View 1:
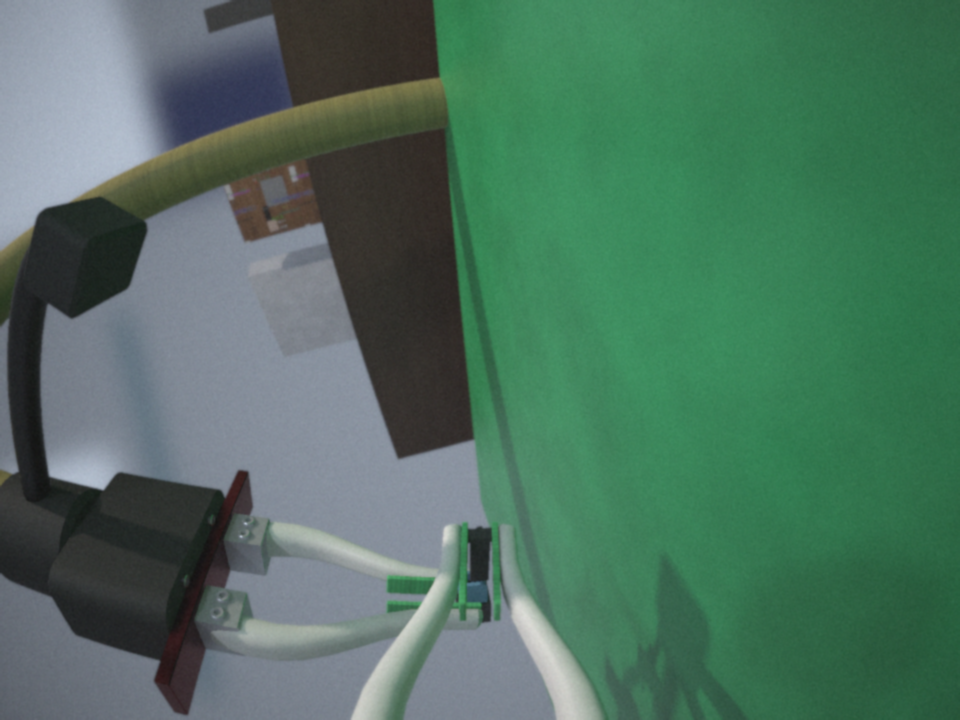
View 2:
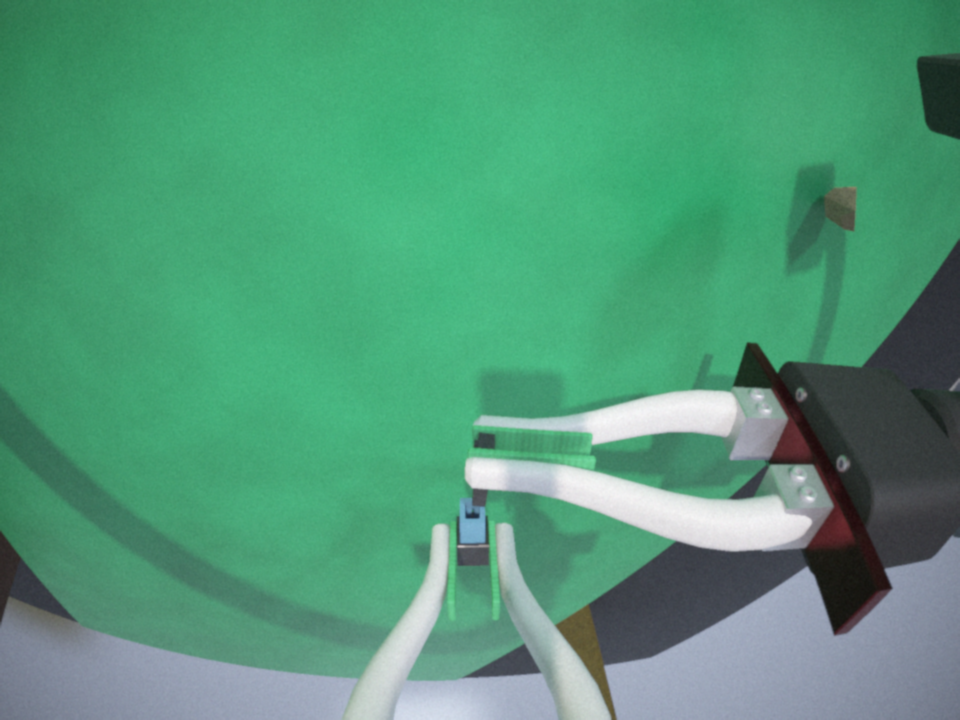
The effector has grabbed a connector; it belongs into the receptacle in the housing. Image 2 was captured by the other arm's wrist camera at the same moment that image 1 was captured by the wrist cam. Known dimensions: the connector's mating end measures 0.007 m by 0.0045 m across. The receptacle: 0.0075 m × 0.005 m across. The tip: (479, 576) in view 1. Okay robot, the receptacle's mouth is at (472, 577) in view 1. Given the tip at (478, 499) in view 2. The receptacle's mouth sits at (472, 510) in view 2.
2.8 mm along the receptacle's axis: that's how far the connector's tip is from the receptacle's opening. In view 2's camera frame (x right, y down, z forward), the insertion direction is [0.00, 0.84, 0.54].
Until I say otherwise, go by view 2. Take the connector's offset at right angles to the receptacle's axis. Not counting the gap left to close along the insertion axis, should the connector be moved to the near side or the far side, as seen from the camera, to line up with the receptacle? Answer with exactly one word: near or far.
near
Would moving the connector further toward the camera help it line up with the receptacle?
Yes
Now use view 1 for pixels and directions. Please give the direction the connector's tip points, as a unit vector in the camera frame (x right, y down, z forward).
[-0.02, 0.88, 0.47]
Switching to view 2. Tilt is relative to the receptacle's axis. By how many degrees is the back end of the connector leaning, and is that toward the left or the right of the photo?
5.1°, toward the right.
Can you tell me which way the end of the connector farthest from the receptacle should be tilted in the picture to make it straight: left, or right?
Left
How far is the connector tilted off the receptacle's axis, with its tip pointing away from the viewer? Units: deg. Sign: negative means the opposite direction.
-0.3
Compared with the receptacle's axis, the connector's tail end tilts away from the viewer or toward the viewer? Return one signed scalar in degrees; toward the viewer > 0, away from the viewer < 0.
-0.3
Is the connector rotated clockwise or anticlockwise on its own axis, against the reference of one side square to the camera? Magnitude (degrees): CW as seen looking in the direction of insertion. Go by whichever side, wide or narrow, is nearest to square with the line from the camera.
3.9 degrees anticlockwise
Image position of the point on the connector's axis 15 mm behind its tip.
(483, 467)
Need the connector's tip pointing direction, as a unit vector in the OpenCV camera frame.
[-0.09, 0.84, 0.53]
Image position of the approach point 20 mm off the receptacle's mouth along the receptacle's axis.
(471, 468)
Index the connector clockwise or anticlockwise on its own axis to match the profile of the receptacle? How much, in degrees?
3.2 degrees anticlockwise
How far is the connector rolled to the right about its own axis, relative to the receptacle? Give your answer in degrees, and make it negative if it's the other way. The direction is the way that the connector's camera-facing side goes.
-3.2
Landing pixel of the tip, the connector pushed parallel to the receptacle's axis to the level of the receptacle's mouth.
(478, 504)
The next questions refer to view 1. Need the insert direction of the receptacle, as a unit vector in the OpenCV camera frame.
[0.00, 0.92, 0.39]
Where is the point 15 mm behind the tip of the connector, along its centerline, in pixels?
(479, 552)
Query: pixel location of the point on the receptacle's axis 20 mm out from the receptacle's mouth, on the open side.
(471, 542)
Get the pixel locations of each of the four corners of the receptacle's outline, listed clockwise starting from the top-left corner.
(461, 573), (480, 572), (482, 581), (463, 583)
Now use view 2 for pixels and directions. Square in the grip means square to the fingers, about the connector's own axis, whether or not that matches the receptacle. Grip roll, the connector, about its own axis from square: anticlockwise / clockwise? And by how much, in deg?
4.6 degrees anticlockwise
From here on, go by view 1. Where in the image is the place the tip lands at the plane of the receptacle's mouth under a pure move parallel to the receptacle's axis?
(479, 581)
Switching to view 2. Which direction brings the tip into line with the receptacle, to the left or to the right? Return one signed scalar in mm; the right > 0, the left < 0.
-2
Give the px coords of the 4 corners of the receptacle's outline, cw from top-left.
(464, 501), (479, 501), (480, 518), (464, 519)
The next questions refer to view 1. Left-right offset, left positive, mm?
-3 mm
